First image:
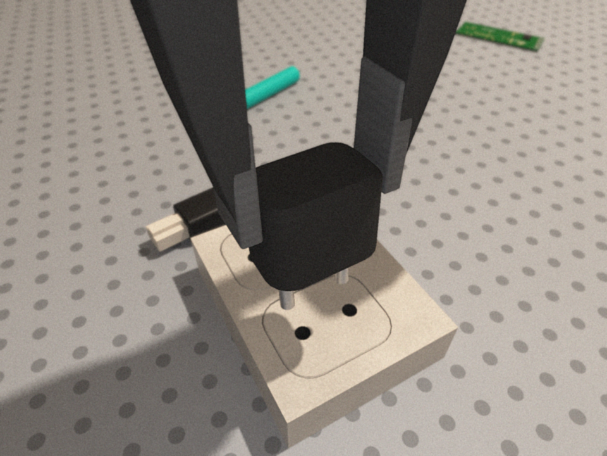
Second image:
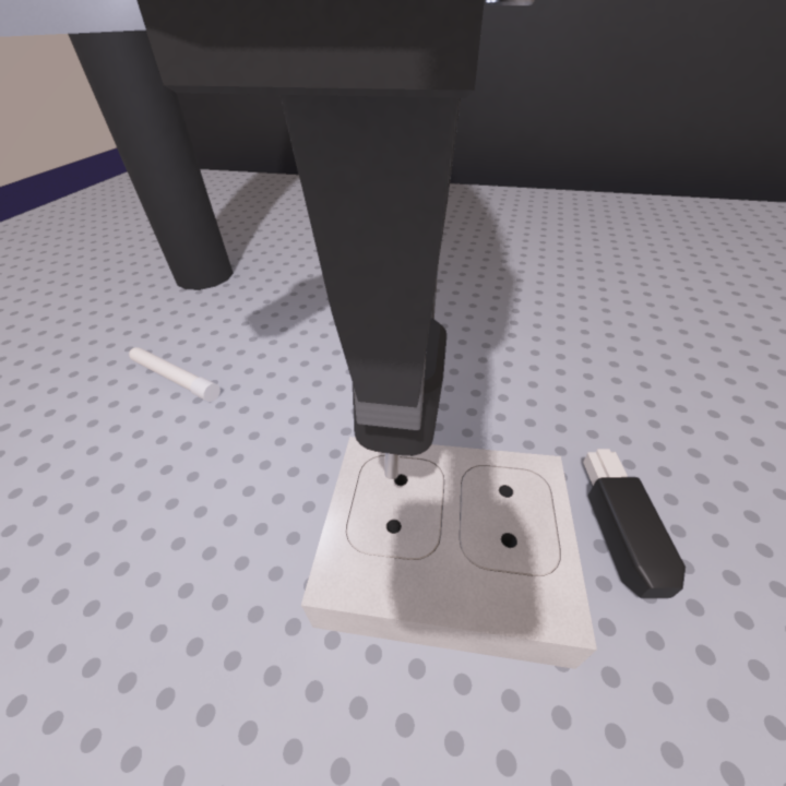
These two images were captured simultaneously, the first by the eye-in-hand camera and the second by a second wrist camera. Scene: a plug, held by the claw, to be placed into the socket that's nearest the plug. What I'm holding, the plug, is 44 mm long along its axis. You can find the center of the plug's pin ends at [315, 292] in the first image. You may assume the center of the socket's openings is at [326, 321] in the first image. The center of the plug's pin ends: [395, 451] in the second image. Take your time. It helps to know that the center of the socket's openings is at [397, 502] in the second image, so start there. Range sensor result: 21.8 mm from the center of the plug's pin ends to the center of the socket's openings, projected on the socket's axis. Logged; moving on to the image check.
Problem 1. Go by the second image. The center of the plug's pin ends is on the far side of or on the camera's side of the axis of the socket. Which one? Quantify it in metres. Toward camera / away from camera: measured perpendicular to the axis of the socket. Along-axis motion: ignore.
far side, 0.0059 m
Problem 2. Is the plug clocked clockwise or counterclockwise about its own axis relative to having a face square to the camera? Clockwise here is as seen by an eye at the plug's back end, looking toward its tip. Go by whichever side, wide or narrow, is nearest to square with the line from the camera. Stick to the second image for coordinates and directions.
clockwise
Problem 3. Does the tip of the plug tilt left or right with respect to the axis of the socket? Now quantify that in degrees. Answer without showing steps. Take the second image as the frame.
left, 4 degrees
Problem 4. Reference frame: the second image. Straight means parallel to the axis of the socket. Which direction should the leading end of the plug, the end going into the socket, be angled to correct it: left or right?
right
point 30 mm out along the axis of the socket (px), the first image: [331, 265]
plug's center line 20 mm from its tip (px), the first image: [313, 245]
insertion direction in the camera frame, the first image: [-0.01, 0.70, 0.71]
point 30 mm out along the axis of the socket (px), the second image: [395, 450]
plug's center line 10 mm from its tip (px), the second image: [396, 431]
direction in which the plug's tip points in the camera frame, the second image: [-0.04, 0.73, 0.68]
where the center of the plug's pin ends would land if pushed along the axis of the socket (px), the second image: [397, 487]
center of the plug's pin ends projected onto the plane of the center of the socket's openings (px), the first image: [313, 330]
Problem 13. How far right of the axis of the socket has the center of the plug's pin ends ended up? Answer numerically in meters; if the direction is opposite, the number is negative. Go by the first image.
-0.0043
